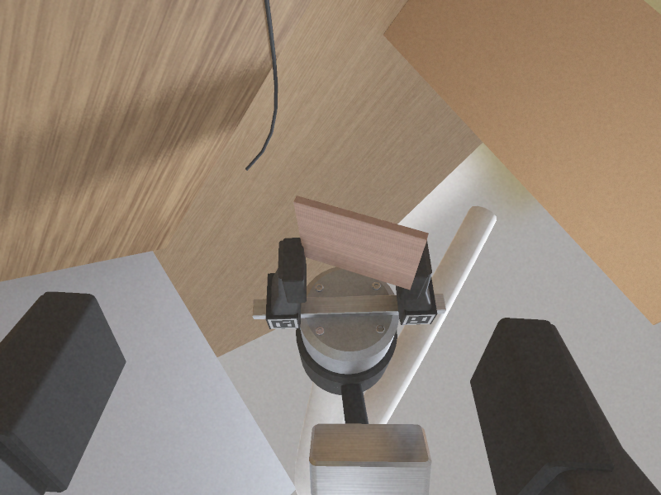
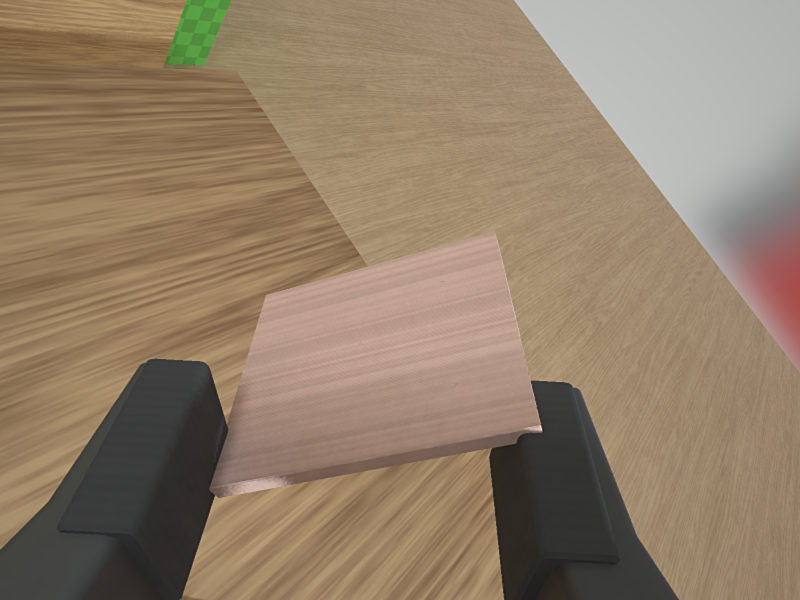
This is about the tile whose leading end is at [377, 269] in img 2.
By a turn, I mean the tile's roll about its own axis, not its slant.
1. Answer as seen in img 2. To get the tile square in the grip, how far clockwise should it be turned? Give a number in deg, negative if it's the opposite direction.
22
